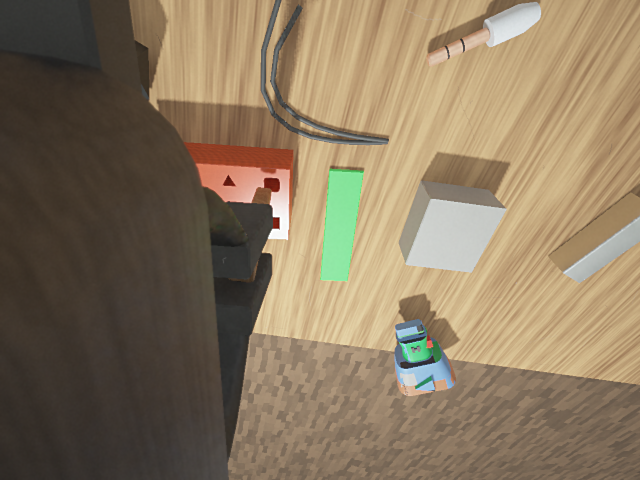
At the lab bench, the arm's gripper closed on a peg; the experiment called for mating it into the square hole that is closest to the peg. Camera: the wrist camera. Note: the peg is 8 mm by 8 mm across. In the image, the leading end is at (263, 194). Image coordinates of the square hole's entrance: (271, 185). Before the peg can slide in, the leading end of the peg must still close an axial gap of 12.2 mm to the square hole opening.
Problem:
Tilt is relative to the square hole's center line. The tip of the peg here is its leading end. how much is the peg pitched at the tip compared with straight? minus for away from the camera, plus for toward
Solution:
-12.0°
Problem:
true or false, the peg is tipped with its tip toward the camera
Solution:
false
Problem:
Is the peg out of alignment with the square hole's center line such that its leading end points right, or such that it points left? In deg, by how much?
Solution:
left, 0.3°
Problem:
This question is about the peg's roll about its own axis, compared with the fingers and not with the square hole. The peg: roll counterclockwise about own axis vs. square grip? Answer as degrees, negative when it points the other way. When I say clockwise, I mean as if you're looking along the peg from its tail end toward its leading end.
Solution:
-6.6
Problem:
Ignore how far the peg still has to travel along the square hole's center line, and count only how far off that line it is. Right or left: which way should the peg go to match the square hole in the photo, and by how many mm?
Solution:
Right, 2.8 mm
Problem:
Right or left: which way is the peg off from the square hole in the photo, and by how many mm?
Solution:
Left, 2.8 mm
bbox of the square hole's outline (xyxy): [263, 177, 279, 192]
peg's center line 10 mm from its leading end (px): (261, 200)
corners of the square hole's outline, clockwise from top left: (263, 177), (279, 178), (279, 192), (264, 191)
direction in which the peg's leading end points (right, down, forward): [-0.08, -0.41, 0.91]
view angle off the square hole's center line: 27.0°
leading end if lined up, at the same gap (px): (269, 195)
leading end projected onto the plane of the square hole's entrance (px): (266, 184)
